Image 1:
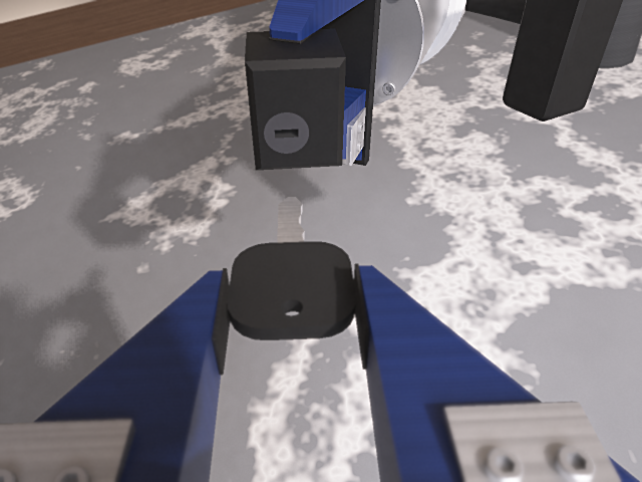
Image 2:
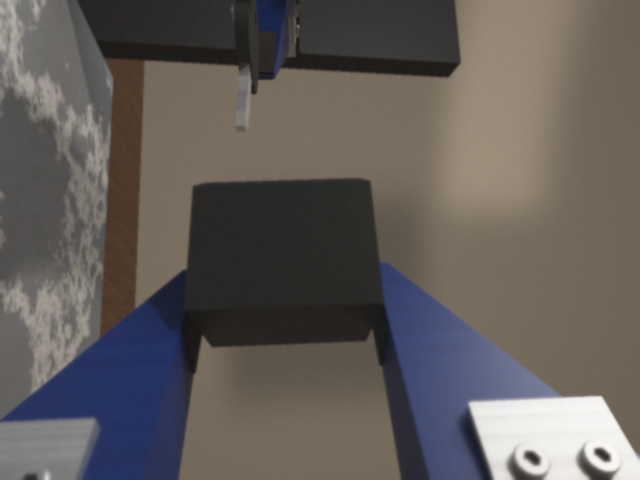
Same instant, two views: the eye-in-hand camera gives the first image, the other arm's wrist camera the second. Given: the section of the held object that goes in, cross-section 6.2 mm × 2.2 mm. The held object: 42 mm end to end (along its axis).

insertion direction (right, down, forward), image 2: [0.04, 0.90, -0.42]
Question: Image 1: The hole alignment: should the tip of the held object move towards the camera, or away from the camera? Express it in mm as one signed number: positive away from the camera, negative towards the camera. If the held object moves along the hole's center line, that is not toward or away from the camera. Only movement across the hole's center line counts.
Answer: -6.0
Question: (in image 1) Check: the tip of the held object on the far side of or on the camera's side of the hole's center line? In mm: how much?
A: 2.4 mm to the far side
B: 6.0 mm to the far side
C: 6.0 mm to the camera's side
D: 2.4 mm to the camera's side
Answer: B
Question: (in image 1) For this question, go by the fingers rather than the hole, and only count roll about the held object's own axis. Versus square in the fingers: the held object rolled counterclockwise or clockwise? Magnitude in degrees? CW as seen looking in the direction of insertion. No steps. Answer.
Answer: 0 deg
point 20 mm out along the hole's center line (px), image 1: (290, 173)
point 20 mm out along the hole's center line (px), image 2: (267, 138)
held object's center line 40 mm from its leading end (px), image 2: (250, 12)
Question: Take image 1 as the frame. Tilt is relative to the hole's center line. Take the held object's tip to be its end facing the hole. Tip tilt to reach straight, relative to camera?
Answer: 2° toward the camera.
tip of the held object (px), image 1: (291, 200)
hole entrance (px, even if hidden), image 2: (268, 216)
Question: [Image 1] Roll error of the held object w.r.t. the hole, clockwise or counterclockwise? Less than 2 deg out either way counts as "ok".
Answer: ok
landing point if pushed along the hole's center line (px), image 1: (287, 152)
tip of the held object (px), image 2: (241, 128)
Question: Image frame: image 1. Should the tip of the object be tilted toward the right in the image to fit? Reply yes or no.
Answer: no
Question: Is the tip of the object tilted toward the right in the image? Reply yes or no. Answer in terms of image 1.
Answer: yes
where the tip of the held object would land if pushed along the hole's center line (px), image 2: (239, 217)
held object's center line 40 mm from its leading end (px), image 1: (292, 325)
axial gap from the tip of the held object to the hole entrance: 22.9 mm
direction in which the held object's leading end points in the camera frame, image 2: [0.01, 0.88, -0.47]
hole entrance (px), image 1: (286, 133)
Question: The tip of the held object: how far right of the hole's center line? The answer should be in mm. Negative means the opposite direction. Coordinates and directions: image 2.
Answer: -5.9
